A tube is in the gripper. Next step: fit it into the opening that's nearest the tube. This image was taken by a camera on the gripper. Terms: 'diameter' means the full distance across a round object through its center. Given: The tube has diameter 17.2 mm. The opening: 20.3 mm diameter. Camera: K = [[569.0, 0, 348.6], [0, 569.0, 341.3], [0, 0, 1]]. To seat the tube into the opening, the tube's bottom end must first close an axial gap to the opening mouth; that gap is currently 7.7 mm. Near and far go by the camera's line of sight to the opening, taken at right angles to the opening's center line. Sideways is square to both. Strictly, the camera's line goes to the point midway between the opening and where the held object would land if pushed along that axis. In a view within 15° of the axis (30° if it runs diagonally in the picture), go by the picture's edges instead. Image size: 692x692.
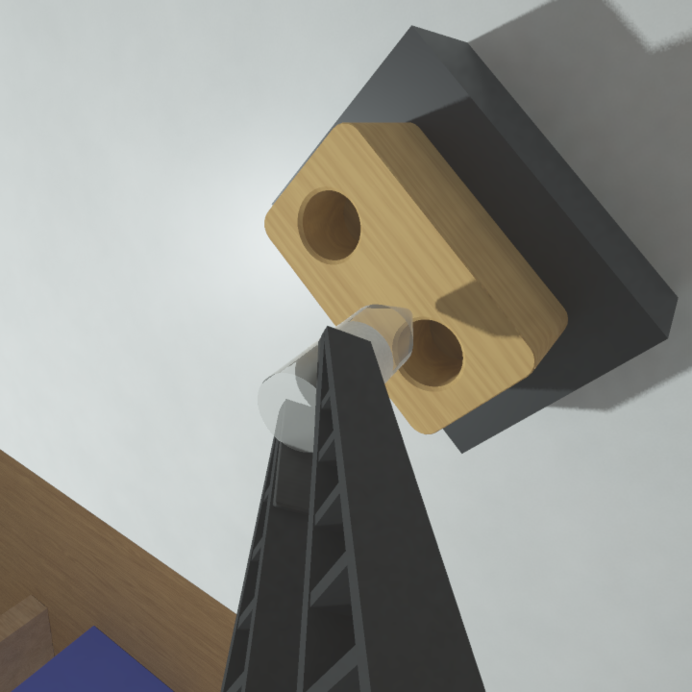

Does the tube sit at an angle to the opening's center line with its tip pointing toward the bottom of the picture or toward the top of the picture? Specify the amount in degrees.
Up, 5°
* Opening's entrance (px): (427,354)
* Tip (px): (405,315)
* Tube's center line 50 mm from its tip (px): (306,402)
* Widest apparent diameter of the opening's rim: 72 px
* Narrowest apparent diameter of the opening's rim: 61 px
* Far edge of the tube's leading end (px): (399,319)
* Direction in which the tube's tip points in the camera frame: [0.47, -0.38, 0.79]
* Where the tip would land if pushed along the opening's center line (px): (417,307)
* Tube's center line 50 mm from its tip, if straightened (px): (293,384)
